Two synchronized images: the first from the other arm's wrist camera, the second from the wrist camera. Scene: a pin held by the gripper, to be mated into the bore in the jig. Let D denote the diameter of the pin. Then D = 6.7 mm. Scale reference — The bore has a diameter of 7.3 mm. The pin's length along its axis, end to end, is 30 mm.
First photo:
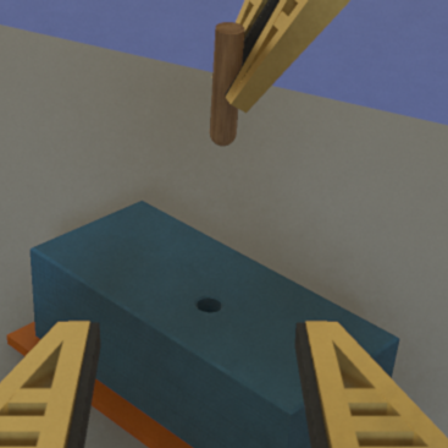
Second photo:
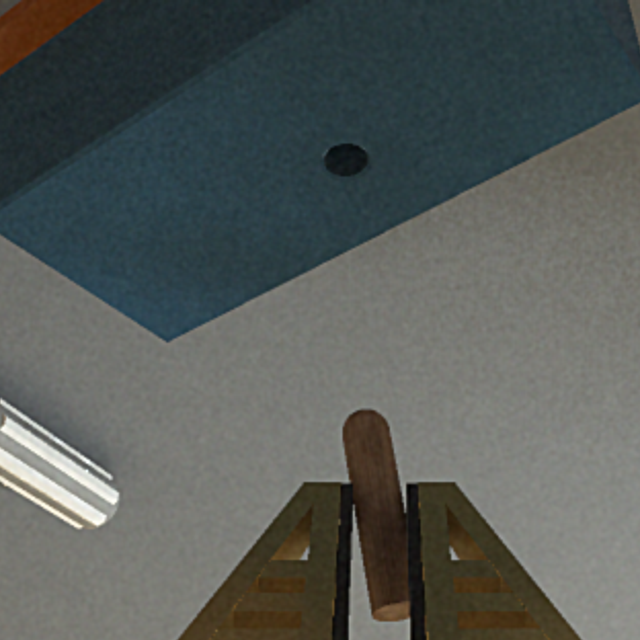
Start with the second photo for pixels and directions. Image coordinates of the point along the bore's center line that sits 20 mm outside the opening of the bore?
(353, 260)
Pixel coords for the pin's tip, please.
(362, 412)
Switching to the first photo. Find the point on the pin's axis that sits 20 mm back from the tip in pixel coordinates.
(227, 69)
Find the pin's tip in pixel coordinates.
(222, 144)
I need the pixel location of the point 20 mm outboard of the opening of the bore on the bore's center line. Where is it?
(213, 241)
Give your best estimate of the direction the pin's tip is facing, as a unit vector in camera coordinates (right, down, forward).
[-0.04, 0.75, 0.66]
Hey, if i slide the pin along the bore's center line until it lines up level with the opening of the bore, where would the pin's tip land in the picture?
(211, 302)
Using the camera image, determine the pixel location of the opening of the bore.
(209, 303)
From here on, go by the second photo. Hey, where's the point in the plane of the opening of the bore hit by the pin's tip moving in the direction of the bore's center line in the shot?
(344, 159)
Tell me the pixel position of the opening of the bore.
(346, 162)
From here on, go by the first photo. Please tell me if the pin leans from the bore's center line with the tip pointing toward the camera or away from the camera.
away
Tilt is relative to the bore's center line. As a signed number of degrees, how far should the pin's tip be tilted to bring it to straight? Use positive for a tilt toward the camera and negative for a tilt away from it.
+5°
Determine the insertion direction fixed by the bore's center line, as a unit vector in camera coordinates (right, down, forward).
[-0.05, 0.81, 0.59]
